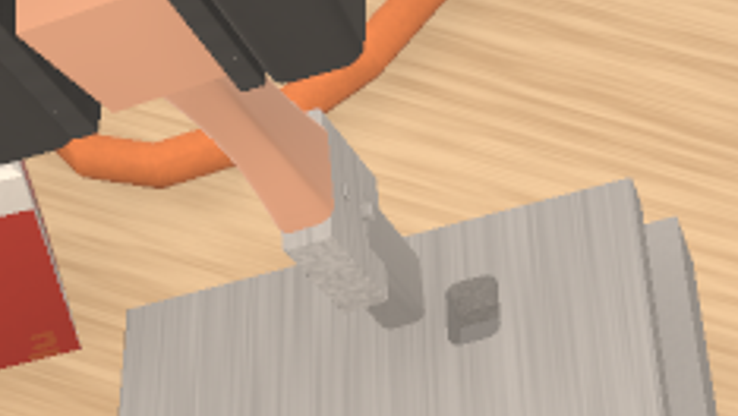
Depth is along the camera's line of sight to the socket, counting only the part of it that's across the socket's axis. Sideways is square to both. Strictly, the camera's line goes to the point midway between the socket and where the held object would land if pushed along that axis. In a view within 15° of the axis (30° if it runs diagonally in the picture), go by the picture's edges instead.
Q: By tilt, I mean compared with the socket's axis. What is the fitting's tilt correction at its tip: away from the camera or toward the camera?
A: The tip needs 10° toward the camera.

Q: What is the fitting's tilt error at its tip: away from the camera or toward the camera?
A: The tip is off by 10° away from the camera.

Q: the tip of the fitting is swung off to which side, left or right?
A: right

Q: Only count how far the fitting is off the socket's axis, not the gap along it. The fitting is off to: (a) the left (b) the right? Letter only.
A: a
